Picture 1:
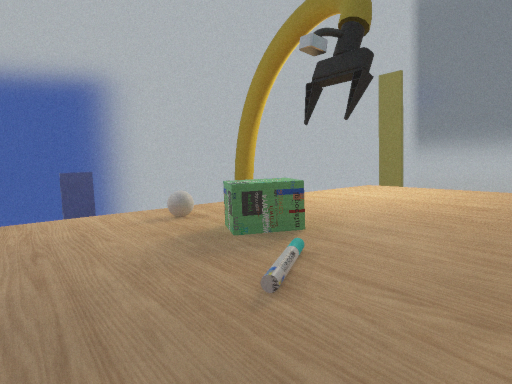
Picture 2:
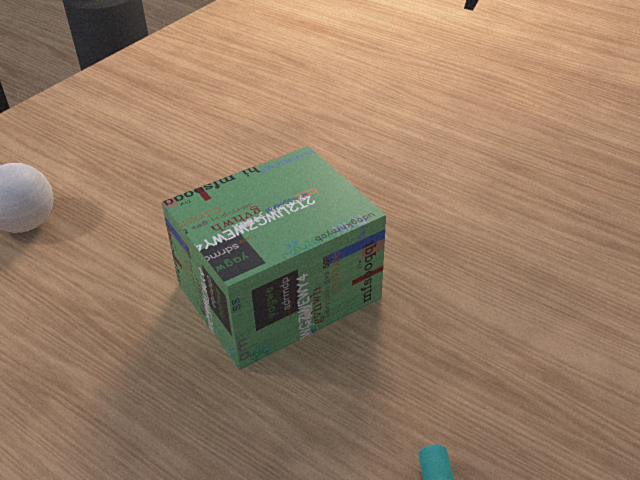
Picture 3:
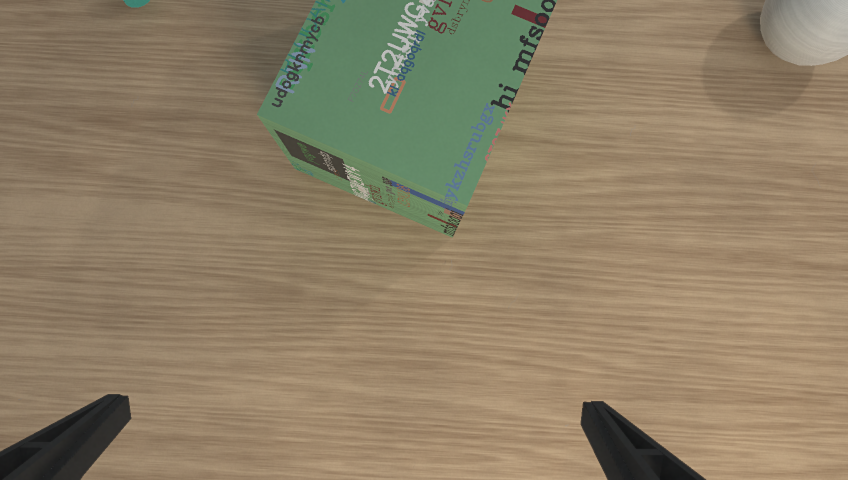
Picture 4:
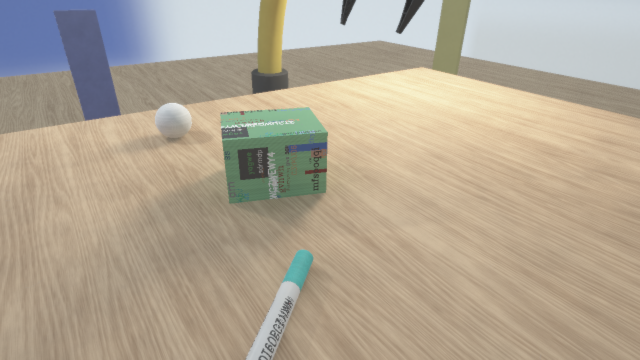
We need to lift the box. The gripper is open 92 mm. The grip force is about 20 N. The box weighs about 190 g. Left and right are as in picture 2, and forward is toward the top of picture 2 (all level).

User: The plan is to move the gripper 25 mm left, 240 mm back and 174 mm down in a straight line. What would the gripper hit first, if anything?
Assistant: The box
